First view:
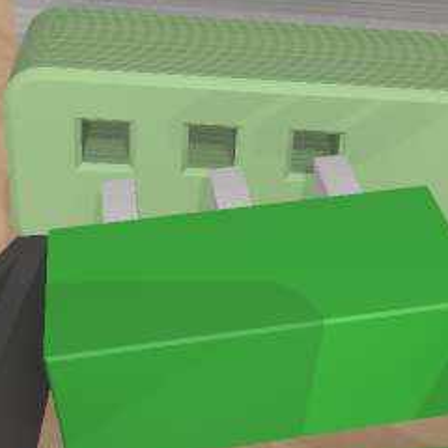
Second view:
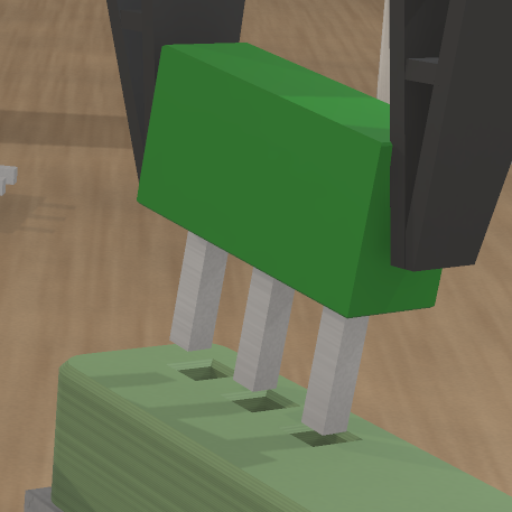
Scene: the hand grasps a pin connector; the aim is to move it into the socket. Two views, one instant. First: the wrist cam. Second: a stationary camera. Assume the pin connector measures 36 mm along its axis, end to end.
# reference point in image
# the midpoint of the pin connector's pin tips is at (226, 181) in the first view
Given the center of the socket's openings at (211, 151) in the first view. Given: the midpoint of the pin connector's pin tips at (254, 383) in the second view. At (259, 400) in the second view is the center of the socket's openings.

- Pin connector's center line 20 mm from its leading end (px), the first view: (251, 282)
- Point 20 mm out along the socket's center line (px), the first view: (211, 253)
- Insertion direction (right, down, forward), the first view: [-0.08, -0.60, 0.80]
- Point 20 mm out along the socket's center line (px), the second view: (273, 234)
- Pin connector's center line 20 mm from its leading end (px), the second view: (284, 221)
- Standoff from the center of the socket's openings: 3 mm
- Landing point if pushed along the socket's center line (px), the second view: (252, 406)
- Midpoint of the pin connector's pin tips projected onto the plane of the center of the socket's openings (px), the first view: (225, 168)
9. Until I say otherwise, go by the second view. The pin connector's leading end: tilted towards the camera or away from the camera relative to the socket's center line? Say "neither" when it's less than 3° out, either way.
Away
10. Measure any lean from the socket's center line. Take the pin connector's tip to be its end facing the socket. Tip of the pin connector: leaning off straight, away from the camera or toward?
Away
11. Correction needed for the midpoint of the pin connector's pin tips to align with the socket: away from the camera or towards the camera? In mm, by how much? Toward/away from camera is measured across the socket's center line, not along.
3 mm away
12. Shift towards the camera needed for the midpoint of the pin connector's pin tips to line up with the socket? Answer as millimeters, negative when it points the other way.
-3
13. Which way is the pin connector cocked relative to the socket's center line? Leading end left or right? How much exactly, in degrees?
6° left
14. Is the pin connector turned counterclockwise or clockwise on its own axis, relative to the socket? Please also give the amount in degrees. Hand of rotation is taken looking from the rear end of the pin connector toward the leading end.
7° counterclockwise
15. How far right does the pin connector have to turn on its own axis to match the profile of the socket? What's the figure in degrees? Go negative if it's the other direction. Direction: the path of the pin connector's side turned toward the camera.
-7
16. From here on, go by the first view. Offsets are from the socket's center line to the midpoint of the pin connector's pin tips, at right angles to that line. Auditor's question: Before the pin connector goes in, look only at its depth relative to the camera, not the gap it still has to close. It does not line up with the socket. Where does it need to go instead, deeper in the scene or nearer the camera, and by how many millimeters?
Nearer the camera, 2 mm
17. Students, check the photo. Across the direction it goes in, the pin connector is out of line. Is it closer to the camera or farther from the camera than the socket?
Farther
